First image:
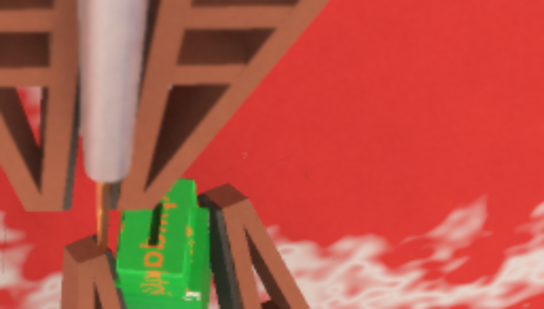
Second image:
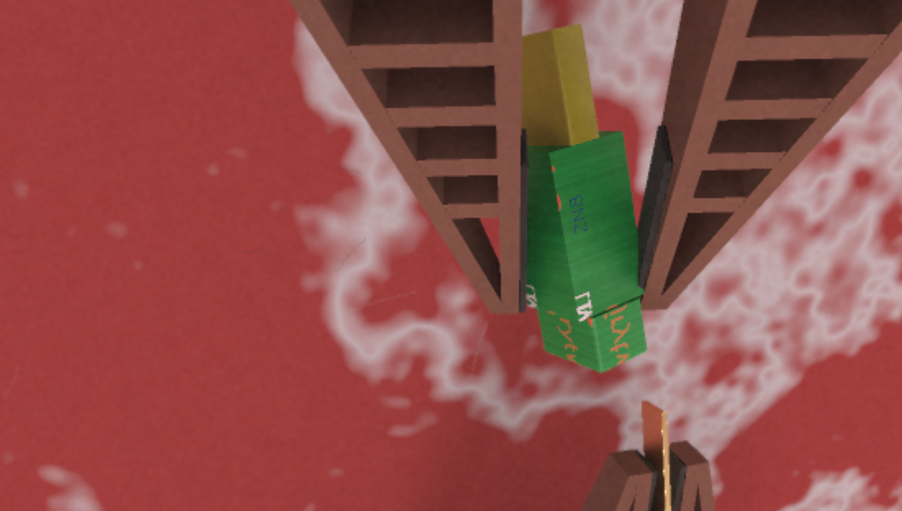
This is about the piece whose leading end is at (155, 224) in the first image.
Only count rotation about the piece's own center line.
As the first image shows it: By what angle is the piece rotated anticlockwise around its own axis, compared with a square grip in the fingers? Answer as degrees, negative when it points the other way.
-32
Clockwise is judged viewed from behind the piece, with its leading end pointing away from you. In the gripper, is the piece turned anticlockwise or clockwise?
Anticlockwise
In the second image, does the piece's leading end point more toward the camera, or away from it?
Away
